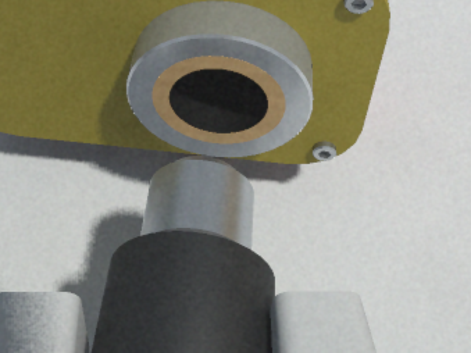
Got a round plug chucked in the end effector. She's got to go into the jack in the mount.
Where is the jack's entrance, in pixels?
(218, 102)
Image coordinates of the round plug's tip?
(203, 177)
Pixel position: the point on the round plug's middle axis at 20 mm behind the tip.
(186, 326)
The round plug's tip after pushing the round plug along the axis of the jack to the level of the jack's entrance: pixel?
(210, 115)
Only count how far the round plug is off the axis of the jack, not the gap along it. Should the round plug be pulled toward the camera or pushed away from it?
pulled
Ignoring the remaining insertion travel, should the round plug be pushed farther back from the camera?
No.
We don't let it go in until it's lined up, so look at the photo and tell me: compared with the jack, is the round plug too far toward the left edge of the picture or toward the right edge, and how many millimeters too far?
Toward the left edge, 1 mm
